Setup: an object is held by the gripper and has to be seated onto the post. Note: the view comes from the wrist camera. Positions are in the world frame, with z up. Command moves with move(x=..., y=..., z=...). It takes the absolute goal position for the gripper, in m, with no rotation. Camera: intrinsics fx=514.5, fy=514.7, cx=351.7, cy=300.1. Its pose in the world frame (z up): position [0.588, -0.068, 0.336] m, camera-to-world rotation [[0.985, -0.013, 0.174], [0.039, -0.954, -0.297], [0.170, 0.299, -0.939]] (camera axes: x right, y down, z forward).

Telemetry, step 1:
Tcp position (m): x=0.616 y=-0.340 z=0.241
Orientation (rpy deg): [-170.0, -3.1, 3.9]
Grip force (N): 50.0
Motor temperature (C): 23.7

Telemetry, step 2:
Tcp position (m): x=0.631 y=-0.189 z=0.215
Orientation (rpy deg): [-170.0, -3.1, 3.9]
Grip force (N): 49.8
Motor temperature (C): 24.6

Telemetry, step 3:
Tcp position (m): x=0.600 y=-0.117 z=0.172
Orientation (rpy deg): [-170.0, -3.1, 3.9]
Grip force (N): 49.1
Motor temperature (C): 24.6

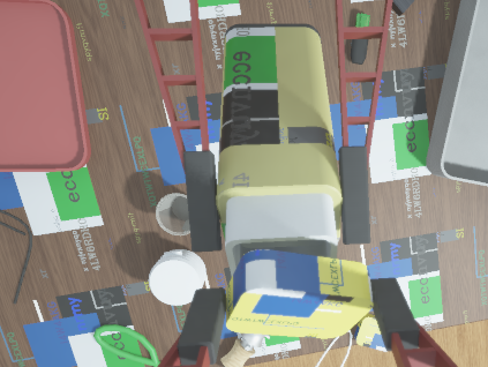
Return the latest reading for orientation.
[-170.0, -3.1, 3.9]
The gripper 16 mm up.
move(x=0.600, y=-0.117, z=0.188)
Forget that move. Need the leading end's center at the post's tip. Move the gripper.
move(x=0.596, y=-0.113, z=0.164)
